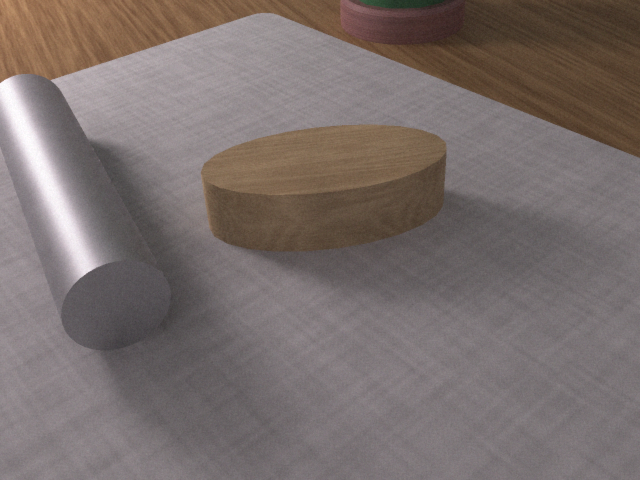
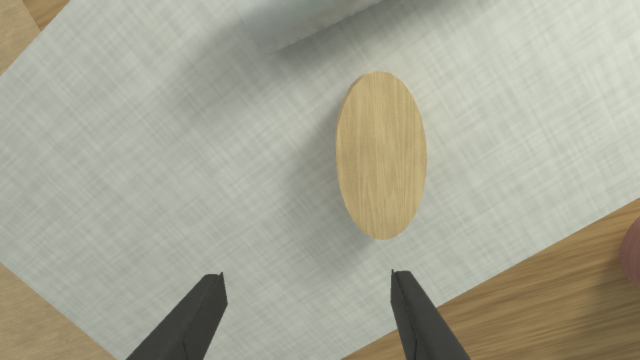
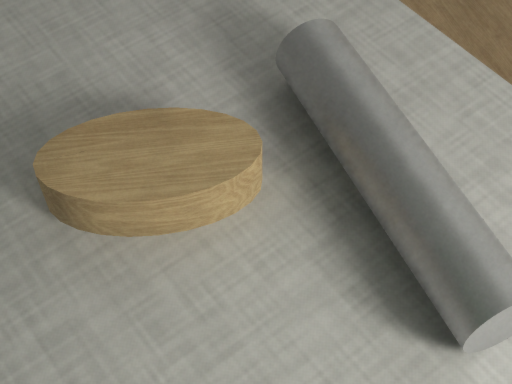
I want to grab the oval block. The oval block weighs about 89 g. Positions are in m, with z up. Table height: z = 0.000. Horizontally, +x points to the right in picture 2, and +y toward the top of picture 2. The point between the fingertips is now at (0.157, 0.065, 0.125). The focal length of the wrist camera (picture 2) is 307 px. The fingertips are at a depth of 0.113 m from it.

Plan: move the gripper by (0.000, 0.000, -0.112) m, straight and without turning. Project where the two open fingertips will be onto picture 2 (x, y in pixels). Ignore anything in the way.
(275, 187) and (360, 184)

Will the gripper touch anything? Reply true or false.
true

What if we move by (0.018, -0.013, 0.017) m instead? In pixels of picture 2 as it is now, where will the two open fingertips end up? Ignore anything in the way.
(265, 355) and (452, 354)

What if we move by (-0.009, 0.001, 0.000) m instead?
(200, 284) and (365, 281)

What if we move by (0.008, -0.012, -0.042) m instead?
(269, 256) and (389, 253)

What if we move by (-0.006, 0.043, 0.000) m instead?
(194, 178) and (381, 172)

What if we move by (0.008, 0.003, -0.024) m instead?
(260, 248) and (399, 245)

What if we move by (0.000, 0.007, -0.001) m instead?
(224, 270) and (391, 267)

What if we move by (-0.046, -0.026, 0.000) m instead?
(119, 341) and (269, 339)
